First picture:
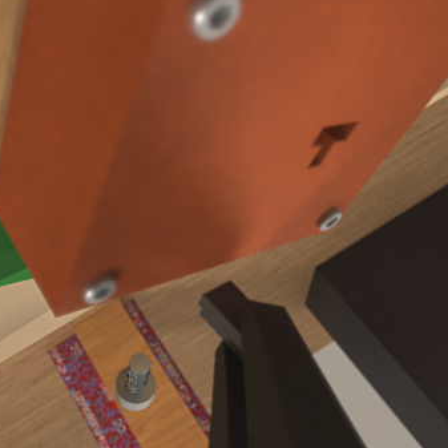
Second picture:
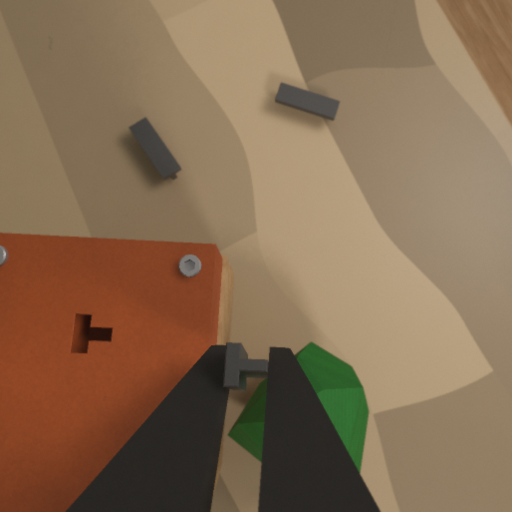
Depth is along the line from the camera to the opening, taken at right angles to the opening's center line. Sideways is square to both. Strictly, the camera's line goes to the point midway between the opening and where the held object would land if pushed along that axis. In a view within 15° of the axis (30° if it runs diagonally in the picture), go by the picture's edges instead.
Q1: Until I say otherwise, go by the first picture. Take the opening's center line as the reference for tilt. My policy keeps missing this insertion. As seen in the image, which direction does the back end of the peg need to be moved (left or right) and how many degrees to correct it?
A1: Left, 6.4 degrees
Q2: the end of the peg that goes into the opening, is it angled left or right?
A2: left
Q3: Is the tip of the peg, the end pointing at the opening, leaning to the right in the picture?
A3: No
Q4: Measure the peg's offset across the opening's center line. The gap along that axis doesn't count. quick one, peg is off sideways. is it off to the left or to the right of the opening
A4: to the left
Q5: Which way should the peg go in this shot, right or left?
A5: It should go right.
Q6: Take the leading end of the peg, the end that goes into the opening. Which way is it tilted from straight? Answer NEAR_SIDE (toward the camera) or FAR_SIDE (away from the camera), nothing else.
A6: NEAR_SIDE
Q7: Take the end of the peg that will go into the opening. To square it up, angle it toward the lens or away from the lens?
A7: Away from the lens
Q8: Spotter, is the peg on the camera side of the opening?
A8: No
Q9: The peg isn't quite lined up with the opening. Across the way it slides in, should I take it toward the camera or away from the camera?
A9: toward
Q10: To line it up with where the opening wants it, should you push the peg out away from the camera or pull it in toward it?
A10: Pull in
